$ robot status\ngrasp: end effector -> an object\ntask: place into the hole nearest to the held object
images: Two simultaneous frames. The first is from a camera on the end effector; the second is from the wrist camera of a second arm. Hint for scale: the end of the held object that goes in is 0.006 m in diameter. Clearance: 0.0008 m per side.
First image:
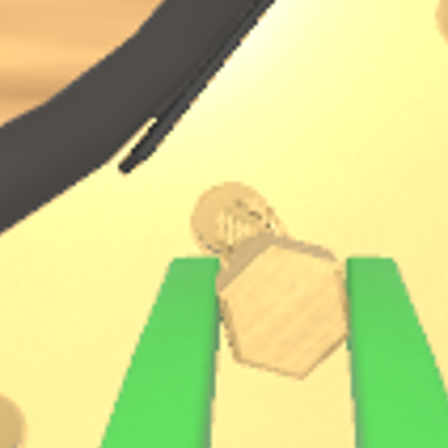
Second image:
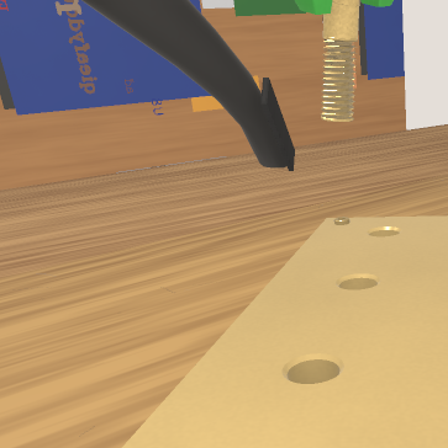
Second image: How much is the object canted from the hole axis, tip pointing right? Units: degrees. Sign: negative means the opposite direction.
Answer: -7
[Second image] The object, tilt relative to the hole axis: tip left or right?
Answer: left
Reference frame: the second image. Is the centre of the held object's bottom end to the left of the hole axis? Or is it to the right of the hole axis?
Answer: left
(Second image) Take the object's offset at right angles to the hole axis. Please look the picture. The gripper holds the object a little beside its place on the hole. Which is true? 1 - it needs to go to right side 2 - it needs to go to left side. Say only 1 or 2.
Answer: 1
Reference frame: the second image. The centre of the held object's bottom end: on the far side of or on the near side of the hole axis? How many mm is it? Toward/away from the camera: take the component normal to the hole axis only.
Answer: 2 mm to the far side
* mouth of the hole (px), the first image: [232, 223]
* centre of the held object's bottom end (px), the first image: [247, 229]
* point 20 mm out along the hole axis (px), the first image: [240, 247]
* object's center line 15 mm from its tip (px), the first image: [268, 273]
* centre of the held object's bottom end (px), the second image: [337, 119]
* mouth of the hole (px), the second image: [358, 281]
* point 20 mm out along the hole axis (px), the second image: [350, 177]
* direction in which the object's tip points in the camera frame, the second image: [-0.05, 0.89, 0.45]
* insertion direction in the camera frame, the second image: [0.07, 0.91, 0.40]
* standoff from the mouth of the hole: 30 mm
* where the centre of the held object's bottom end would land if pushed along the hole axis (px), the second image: [349, 277]
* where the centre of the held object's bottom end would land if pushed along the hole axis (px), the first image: [233, 195]
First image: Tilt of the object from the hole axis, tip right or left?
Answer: left
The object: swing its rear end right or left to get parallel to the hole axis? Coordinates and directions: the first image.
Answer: left
